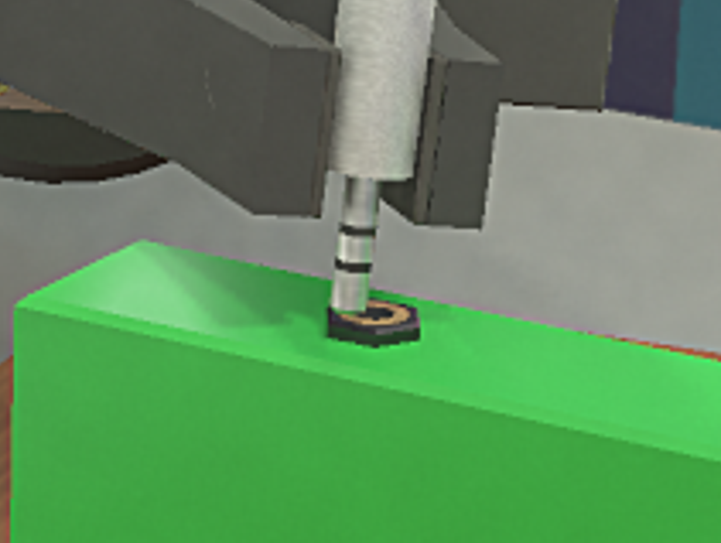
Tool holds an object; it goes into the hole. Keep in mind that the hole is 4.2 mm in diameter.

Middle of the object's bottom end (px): (347, 312)
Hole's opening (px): (373, 313)
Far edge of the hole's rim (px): (373, 306)
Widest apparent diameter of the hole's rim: 43 px
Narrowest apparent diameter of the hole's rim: 14 px
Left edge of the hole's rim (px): (351, 312)
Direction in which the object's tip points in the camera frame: [-0.13, 0.98, 0.14]
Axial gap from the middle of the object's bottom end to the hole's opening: 1.6 mm
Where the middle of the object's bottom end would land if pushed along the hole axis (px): (346, 328)
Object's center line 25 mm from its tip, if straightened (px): (357, 60)
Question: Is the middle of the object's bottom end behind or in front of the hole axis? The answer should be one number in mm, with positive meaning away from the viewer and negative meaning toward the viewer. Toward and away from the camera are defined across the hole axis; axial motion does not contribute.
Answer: -4.6
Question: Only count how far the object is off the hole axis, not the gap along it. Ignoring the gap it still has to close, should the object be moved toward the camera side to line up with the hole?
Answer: No
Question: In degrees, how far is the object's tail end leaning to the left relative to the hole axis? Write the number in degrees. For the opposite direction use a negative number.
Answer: -5
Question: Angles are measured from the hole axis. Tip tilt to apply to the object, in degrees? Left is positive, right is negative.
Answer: -5°
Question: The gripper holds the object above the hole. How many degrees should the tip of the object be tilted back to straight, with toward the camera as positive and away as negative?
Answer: -7°
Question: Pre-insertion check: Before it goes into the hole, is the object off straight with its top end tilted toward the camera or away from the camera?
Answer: Its top end is tilted 7° away from the camera.
